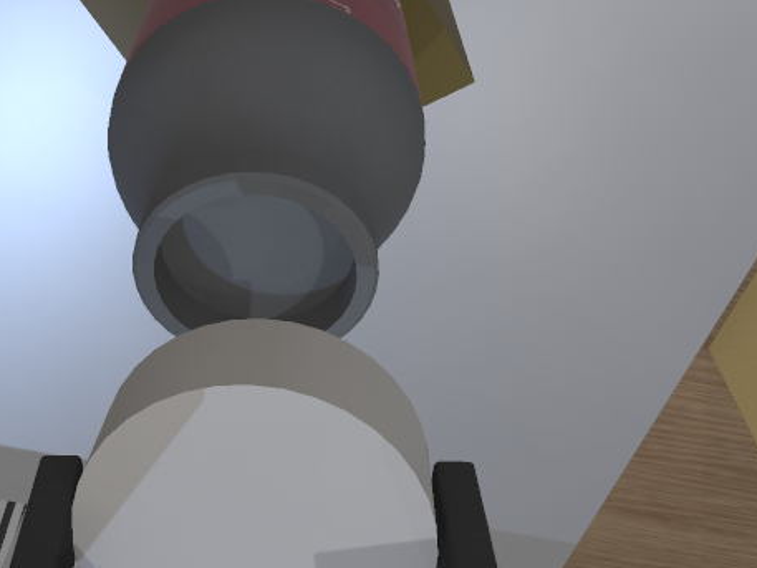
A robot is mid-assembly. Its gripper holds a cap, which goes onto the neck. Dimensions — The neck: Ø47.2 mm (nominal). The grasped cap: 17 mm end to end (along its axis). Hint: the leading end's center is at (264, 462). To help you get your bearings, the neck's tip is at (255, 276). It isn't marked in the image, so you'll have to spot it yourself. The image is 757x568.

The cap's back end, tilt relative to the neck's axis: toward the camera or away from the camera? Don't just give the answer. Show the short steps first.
Leading end at (264, 462)
10 mm back along its center line: (257, 509)
If it were straight, that would be at (260, 521)
The difference has a component of 9.6 px toward the camera
At about 4.32 px/mm, that's 9.6 / 4.32 = 2.2 mm
Its back end leans asin(2.2 / 10) = 13° that way, so its leading end points away from the camera
So: toward

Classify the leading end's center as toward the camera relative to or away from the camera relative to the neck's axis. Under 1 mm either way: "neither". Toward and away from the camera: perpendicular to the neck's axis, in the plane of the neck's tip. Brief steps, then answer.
Leading end at (264, 462), neck at (255, 276)
Gap along the axis ≈ 36.4 mm
Pushed straight on, it lands at (273, 299)
Its miss has a component of 21.9 px away from the camera
Scale that way ≈ 3.96 px/mm
Offset = 21.9 / 3.96 = 5.5 mm
So: away

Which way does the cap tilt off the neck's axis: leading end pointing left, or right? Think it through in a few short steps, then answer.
Leading end at (264, 462)
10 mm back along its center line: (257, 509)
If it were straight, that would be at (260, 521)
The difference has a component of 4.3 px left
At about 6.79 px/mm, that's 4.3 / 6.79 = 0.6 mm
Its back end leans asin(0.6 / 10) = 3° that way, so its leading end points right
So: right
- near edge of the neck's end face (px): (261, 179)
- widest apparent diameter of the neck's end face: 237 px
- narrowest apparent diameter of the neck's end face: 181 px
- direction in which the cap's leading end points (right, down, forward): [0.07, -0.27, 0.96]
